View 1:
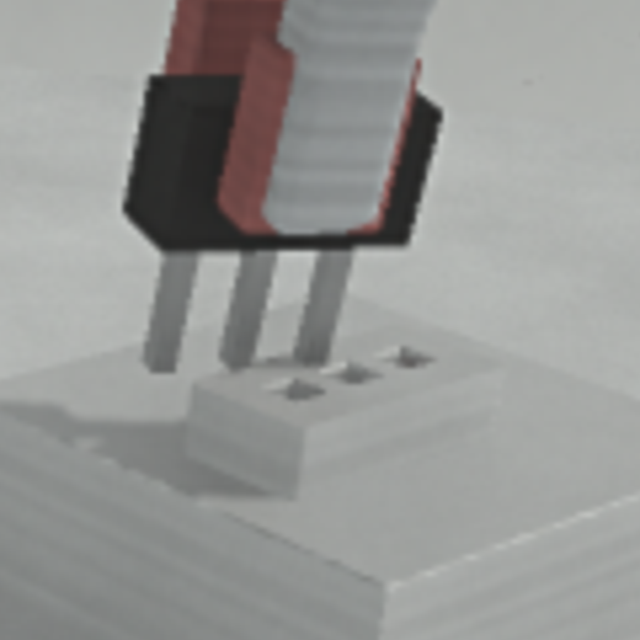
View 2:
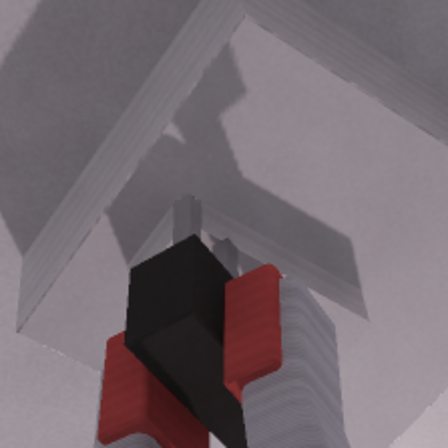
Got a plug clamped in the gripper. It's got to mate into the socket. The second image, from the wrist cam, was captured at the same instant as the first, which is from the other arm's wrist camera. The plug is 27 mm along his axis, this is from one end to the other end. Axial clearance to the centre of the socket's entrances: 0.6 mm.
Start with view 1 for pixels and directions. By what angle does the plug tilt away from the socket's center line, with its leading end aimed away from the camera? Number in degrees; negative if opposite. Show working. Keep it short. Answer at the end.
If it were straight, the plug would be seen about 71° from end-on
It's seen about 66° from end-on
Its back end leans 71 - 66 = 5° towards the camera, so its leading end points away from the camera
So: +5

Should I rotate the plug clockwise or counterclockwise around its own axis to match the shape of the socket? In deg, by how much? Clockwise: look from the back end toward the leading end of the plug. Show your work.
Across its leading end, its midline runs from (146, 367) to (320, 360)
Matched to the socket, that would run from (166, 383) to (299, 345)
So it's rolled about 21° clockwise
So: 21 deg counterclockwise

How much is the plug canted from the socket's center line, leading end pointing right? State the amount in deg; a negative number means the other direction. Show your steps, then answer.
Leading end at (234, 363)
10 mm back along its center line: (257, 265)
If it were straight, that would be at (248, 261)
The difference has a component of 9.4 px right
At about 10.95 px/mm, that's 9.4 / 10.95 = 0.9 mm
Its back end leans asin(0.9 / 10) = 5° that way, so its leading end points left
So: -5

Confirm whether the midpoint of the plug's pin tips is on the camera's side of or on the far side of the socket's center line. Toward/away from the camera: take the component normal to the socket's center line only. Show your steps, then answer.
View 1: leading end at (234, 363), socket at (350, 373)
View 2: leading end at (225, 247), socket at (251, 312)
Let g be the gap along the axis, d the offset away from view 1's camera, and s the offset to the right in view 1
s ≈ -10.8 mm
In view 1 it looks -0.5 mm out along the axis: 0.94 g + 0.33 d + 0.01 s = -0.5
In view 2 it looks -2.1 mm across the axis (right is positive): 1.0 d - 0.07 s = -2.1
Solving: g = 0.6 mm, d = -2.9 mm
So: Camera's side
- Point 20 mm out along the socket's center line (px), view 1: (383, 165)
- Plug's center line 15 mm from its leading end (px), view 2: (224, 328)
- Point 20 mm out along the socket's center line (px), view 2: (266, 411)
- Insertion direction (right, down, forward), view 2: [-0.07, -0.62, 0.78]
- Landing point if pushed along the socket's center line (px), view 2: (224, 245)
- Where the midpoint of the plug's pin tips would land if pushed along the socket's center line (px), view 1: (233, 369)

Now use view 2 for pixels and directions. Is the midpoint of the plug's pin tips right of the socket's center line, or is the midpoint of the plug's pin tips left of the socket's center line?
Left
